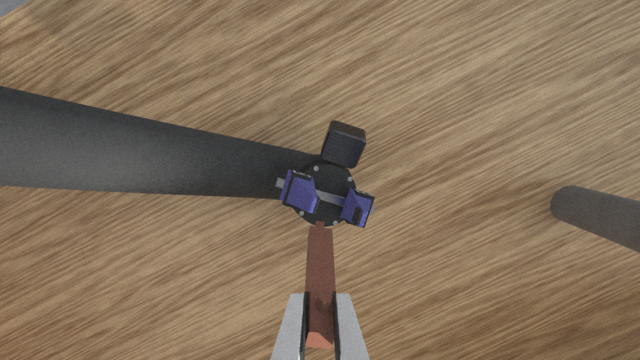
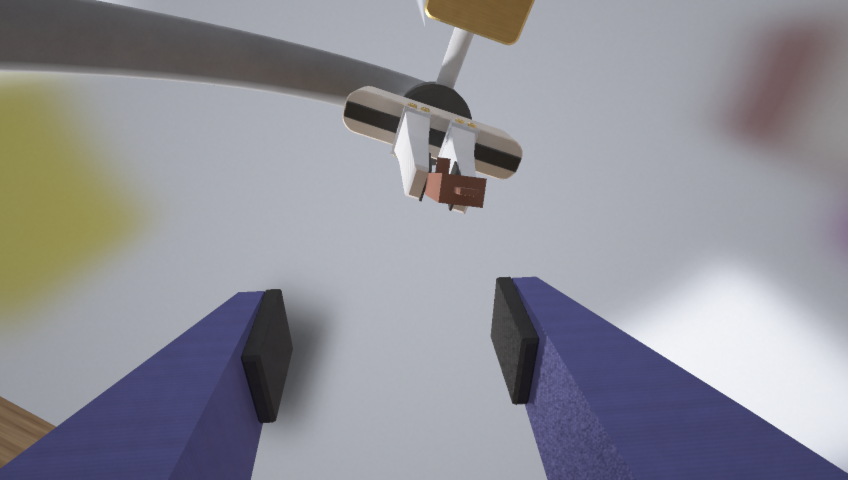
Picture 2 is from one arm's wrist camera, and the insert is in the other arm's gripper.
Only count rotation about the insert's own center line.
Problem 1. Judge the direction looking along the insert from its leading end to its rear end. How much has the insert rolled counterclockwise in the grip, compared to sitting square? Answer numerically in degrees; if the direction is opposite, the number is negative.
10
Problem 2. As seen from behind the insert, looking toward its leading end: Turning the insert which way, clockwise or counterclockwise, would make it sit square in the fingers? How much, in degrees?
10° counterclockwise
